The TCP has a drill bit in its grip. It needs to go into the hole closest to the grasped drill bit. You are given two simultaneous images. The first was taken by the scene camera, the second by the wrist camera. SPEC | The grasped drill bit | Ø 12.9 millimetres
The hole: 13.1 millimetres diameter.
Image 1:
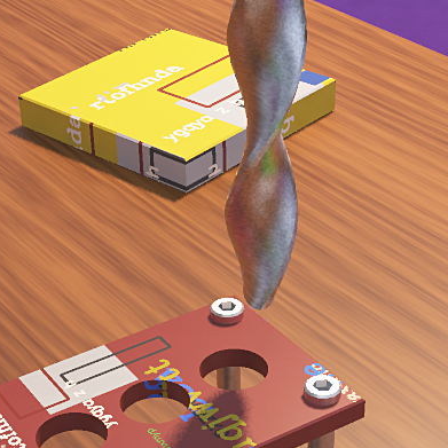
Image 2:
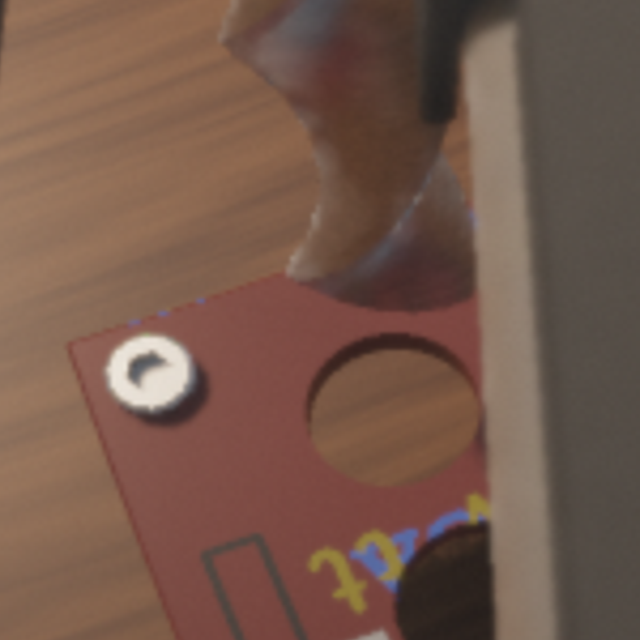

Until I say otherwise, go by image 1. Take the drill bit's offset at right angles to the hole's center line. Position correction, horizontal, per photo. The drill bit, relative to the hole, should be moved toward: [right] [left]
Left

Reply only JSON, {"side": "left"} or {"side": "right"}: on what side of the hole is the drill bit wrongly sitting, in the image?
{"side": "right"}

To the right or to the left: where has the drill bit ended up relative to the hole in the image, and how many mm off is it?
To the right, 4.8 mm

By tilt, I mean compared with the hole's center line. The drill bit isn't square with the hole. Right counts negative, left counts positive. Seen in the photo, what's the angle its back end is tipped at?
-2°
